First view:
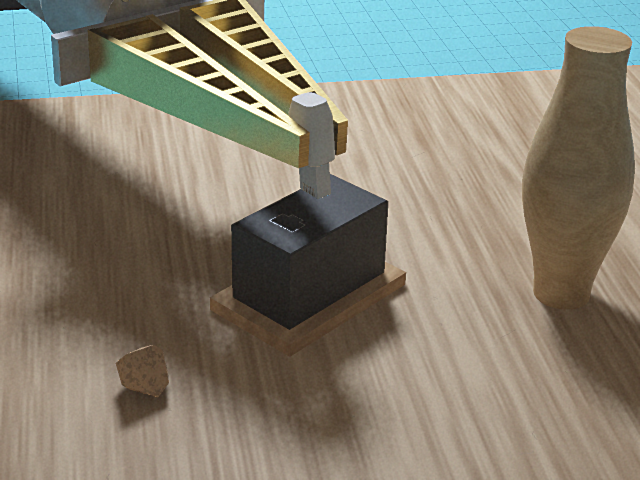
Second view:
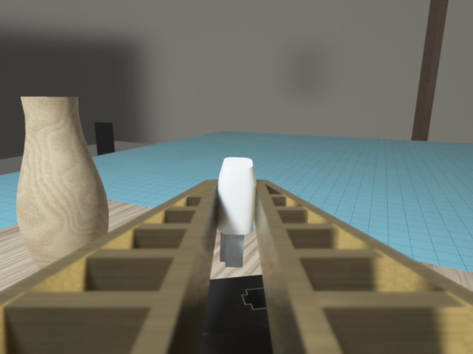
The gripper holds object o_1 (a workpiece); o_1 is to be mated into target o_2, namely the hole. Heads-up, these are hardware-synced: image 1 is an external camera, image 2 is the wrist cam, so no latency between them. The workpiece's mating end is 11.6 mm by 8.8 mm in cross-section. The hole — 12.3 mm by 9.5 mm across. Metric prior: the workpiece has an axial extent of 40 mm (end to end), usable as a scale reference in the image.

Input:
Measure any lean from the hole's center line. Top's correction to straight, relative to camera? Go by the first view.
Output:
3° toward the camera.
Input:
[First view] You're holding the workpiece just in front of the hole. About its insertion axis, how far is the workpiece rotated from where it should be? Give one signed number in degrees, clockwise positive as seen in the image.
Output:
+10°
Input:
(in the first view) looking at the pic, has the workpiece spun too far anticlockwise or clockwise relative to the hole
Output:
clockwise
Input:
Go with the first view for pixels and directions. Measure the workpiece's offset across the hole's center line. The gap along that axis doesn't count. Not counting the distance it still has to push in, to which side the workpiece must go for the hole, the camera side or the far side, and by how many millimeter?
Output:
To the camera side, 1.4 mm.
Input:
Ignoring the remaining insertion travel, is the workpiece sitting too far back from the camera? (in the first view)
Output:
Yes.
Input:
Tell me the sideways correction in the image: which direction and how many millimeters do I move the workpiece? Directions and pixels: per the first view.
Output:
Left, 11.1 mm
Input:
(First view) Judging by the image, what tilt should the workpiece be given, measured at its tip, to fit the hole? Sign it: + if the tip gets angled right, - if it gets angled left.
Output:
-5°
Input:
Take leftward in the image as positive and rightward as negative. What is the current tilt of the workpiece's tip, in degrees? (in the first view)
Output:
-5°
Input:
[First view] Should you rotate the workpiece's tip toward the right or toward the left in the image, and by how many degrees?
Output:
Toward the left, 5°
